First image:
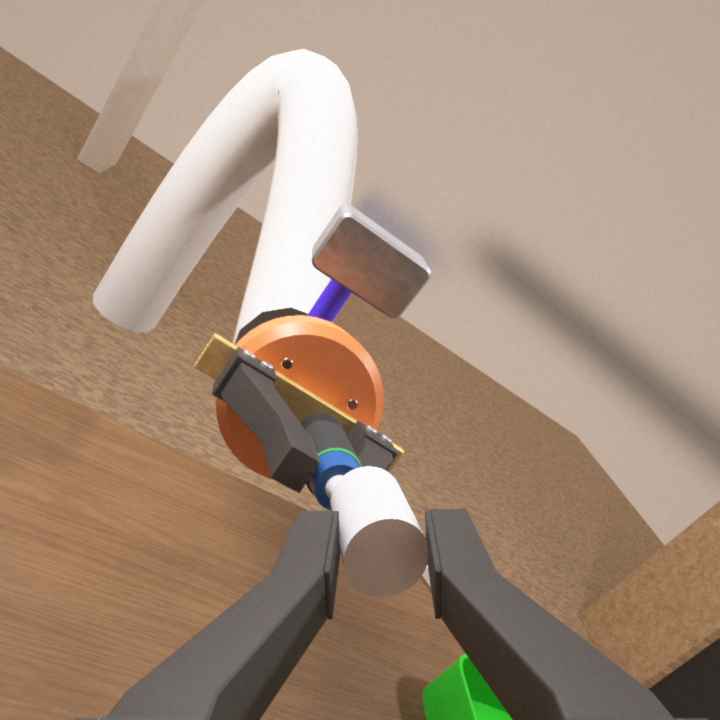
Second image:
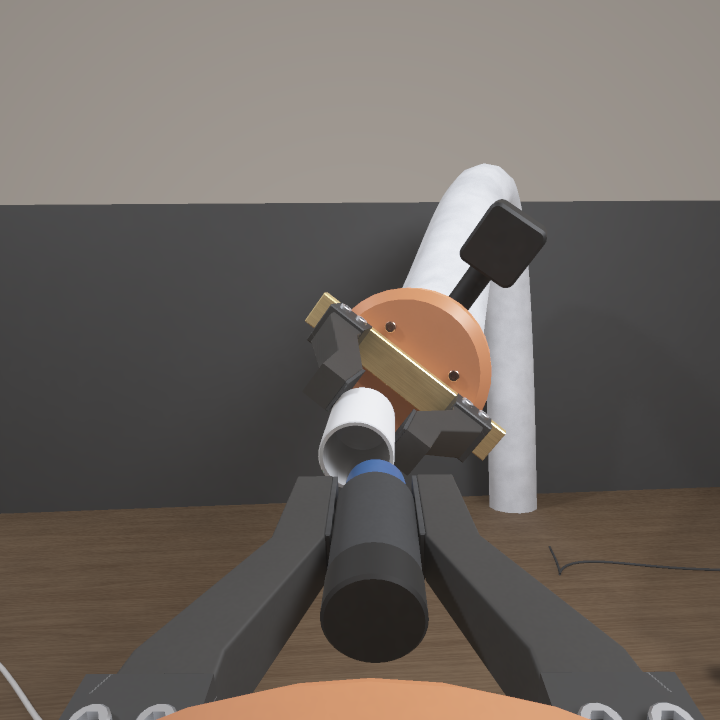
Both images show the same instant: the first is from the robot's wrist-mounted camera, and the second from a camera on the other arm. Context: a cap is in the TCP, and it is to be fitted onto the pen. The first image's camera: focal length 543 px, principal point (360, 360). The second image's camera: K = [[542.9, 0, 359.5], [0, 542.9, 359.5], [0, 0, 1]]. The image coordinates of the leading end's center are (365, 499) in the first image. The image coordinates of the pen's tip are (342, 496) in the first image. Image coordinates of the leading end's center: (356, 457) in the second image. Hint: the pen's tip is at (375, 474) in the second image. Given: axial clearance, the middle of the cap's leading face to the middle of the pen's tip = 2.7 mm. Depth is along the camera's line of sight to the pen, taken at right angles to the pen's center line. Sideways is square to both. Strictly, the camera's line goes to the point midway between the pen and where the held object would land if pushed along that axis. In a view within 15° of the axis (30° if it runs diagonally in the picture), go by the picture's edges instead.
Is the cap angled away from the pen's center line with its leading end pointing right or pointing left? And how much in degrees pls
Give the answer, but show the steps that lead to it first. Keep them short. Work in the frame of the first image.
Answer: Leading end at (365, 499)
20 mm back along its center line: (380, 538)
If it were straight, that would be at (383, 537)
The difference has a component of 4.1 px left
At about 4.24 px/mm, that's 4.1 / 4.24 = 1.0 mm
Its rear end leans asin(1.0 / 20) = 3° that way, so its leading end points right
So: Right, 3°

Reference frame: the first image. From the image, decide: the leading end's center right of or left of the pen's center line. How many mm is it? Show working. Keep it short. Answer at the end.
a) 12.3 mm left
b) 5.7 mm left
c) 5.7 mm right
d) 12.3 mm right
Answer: Leading end at (365, 499), pen at (342, 496)
Gap along the axis ≈ 2.7 mm
Pushed straight on, it lands at (363, 494)
Its miss has a component of 20.6 px right
Scale that way ≈ 3.64 px/mm
Offset = 20.6 / 3.64 = 5.7 mm
So: c
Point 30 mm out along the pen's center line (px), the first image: (365, 557)
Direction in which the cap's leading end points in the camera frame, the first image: [-0.16, -0.22, 0.96]
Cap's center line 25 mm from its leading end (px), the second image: (362, 421)
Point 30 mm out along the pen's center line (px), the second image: (376, 426)
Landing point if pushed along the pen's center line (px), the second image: (355, 462)

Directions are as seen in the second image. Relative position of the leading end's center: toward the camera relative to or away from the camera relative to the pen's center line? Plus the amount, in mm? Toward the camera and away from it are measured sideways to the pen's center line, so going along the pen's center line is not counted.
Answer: Toward, 3.1 mm

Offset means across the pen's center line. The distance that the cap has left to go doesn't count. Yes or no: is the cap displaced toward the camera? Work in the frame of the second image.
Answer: Yes
